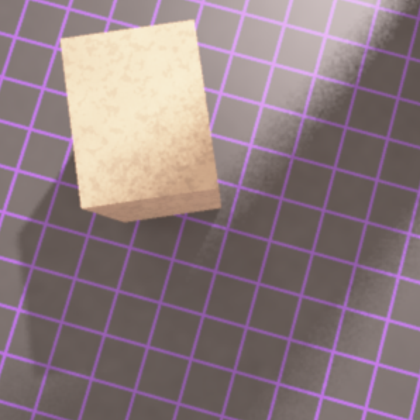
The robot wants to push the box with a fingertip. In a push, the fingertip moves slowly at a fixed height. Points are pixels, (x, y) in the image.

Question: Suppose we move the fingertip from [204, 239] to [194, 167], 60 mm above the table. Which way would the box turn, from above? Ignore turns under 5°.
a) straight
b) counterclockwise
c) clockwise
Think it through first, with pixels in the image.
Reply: In the image, it goes mostly up.
The center of mass is at [153, 136]. Projected to the push's height, it's at [146, 124].
The push's line passes right of the center of mass.
Pushing up, right of the center of mass, turns it counterclockwise.
Answer: b
